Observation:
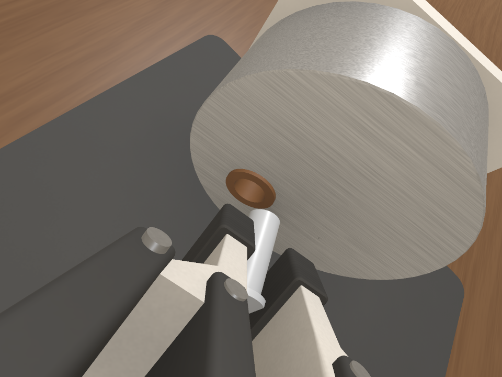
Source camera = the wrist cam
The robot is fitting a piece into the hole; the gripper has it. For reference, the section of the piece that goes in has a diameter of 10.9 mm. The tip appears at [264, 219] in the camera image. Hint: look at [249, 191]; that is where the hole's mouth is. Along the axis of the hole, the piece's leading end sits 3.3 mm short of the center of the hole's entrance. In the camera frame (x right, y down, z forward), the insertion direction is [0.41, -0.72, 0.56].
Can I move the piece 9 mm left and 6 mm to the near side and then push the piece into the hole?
No. Tilt the piece's back end 8° left and 5° to the far side, pivoting on its tip. Then make that move, and slide it straight in.
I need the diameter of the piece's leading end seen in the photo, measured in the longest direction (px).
33 px
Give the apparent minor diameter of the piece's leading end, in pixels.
18 px
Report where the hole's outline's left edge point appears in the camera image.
[234, 182]
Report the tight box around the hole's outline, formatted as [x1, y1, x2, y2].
[234, 178, 265, 202]
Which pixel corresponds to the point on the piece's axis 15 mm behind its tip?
[252, 258]
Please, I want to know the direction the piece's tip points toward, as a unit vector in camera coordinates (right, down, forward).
[0.27, -0.73, 0.62]
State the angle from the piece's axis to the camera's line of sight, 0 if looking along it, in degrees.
56°
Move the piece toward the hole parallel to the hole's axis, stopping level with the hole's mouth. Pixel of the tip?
[267, 211]
